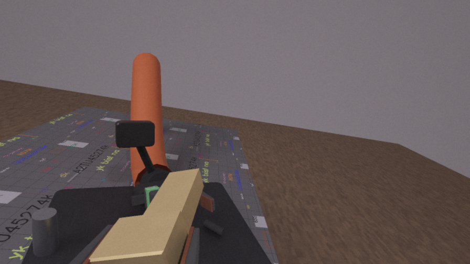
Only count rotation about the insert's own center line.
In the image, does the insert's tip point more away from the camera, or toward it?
Away

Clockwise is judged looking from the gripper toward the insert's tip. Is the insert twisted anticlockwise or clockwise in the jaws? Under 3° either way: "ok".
Anticlockwise
